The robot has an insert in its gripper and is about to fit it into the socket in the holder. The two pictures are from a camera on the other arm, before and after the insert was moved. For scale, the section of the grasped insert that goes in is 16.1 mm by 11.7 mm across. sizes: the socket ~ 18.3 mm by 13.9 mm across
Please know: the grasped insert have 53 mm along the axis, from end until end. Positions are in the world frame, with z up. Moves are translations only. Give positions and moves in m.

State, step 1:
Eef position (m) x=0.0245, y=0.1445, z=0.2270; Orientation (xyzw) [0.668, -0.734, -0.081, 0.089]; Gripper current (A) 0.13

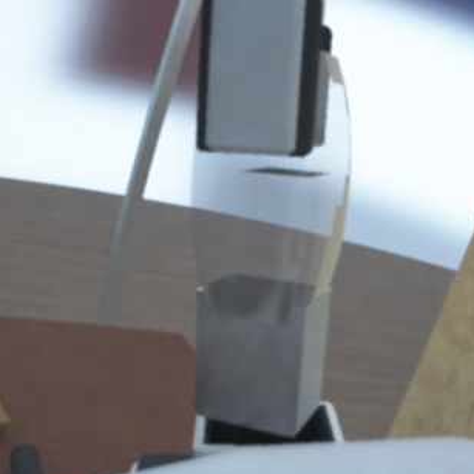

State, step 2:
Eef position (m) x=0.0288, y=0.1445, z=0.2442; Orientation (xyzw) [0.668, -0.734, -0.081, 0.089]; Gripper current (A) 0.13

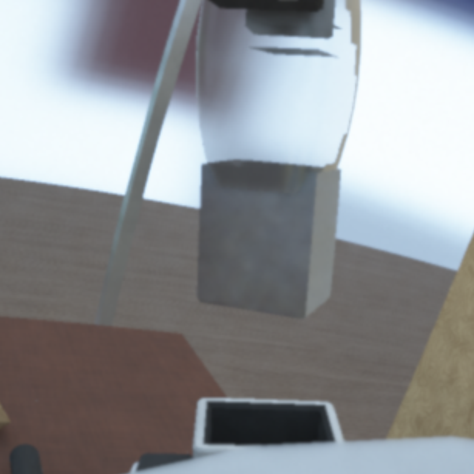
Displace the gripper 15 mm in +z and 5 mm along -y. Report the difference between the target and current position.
x=0.0000, y=-0.0050, z=0.0150

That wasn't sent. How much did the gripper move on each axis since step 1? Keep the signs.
x=0.0043, y=0.0000, z=0.0172
